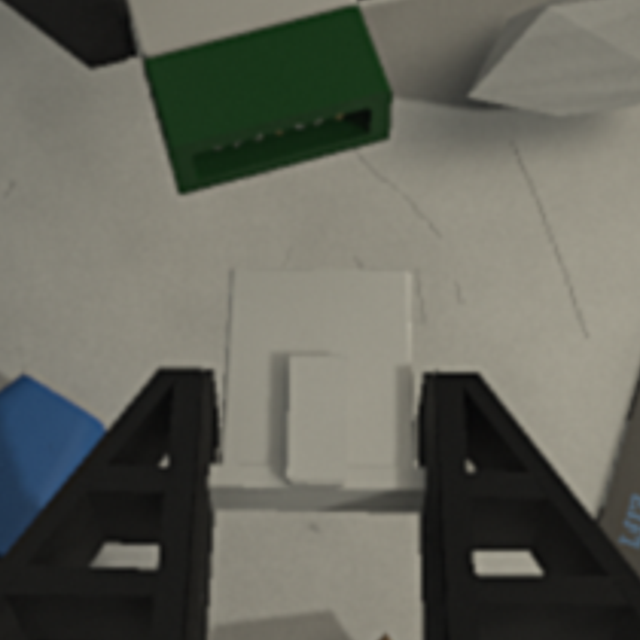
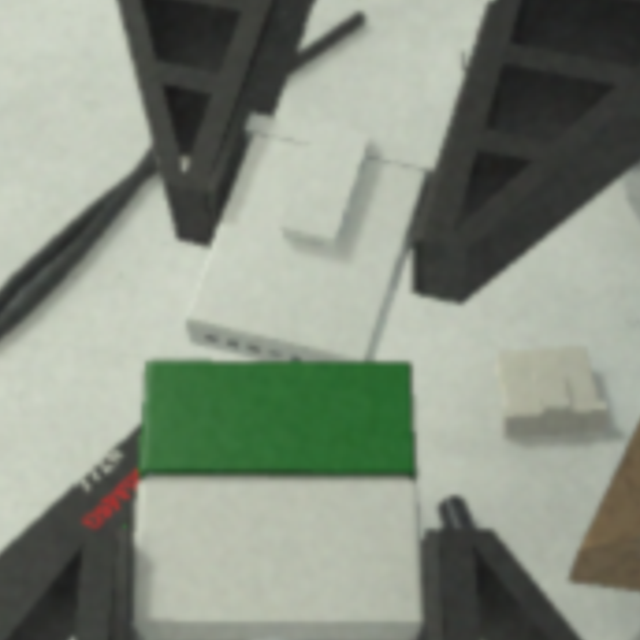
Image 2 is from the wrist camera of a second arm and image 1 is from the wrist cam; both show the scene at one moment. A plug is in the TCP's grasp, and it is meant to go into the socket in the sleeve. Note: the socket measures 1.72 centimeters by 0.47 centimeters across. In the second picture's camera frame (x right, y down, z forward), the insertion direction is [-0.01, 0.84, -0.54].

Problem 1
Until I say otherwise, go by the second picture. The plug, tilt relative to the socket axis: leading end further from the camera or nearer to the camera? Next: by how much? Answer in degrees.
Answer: further, 8°
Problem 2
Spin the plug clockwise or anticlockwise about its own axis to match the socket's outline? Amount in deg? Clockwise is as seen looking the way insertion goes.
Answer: anticlockwise, 3°
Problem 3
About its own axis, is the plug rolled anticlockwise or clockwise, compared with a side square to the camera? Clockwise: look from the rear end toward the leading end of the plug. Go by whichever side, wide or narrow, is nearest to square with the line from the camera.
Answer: clockwise
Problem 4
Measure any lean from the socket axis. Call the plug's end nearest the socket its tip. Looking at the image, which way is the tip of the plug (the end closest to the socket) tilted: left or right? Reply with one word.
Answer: left
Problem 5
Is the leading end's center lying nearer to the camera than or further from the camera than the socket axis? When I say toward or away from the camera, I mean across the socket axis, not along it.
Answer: further
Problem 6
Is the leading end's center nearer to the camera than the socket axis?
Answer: no
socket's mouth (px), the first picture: (283, 144)
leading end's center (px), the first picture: (319, 280)
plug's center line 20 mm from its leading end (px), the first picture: (317, 469)
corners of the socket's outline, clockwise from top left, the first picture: (191, 154), (371, 106), (370, 133), (196, 180)
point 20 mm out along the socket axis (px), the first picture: (346, 331)
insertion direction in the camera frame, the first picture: [-0.28, -0.86, 0.42]
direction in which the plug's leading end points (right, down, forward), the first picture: [0.02, -0.84, 0.55]
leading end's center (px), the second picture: (275, 353)
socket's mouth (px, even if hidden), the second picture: (278, 391)
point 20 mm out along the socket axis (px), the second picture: (278, 204)
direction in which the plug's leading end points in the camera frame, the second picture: [-0.30, 0.87, -0.39]
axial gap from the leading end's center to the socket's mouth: 10.3 mm
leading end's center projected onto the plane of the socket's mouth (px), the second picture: (274, 451)
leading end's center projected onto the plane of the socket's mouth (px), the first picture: (289, 191)
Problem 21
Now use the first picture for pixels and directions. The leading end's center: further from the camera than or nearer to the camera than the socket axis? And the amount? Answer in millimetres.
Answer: further, 9.0 mm
